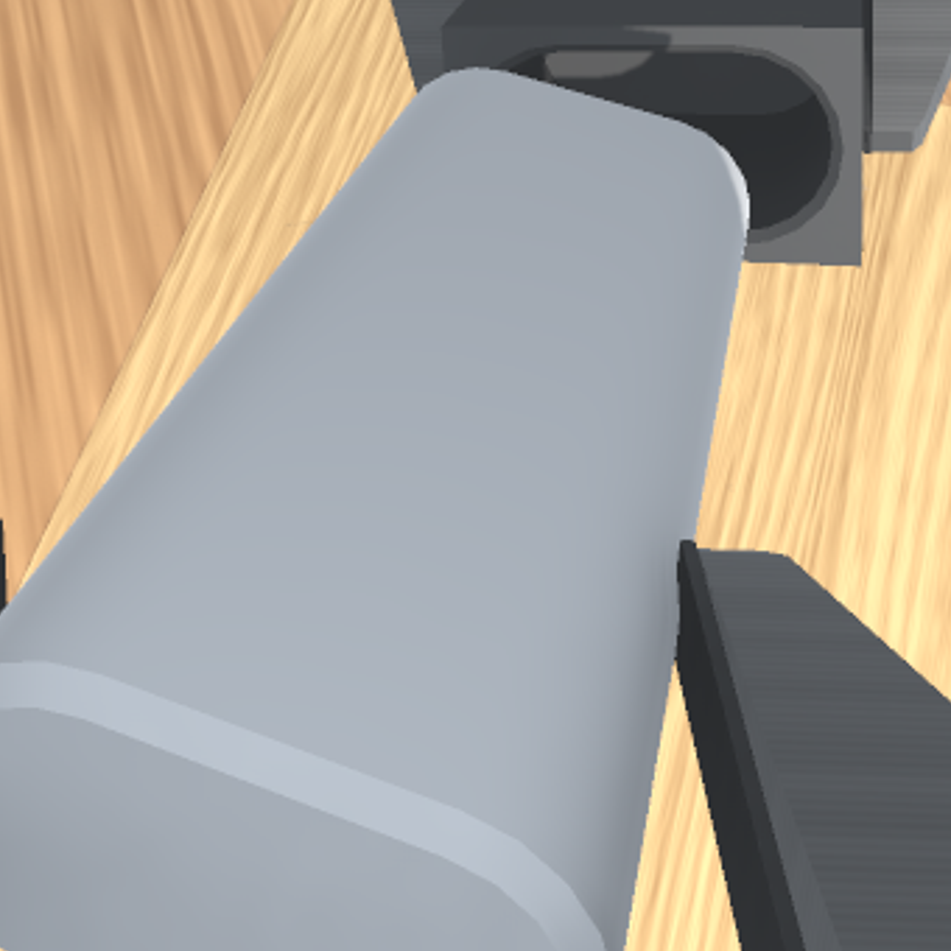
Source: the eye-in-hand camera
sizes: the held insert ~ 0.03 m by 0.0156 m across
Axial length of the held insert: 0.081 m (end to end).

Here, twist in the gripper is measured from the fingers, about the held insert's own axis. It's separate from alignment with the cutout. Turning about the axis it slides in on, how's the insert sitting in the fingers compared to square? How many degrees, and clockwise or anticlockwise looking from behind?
10 degrees clockwise

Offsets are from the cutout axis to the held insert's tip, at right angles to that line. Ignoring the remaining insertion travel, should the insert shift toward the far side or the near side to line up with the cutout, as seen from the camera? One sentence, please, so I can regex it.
It should shift toward the near side.

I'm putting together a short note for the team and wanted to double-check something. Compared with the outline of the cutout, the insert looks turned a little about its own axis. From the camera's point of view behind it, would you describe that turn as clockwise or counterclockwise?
Clockwise

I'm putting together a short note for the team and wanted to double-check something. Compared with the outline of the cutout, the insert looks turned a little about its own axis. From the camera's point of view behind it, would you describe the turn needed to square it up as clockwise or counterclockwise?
Counterclockwise

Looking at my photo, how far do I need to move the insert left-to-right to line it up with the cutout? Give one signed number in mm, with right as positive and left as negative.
+5.1 mm

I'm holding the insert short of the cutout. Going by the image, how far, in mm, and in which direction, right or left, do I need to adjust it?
5.1 mm, right

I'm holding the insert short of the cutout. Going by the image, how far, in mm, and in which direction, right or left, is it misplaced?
5.1 mm, left
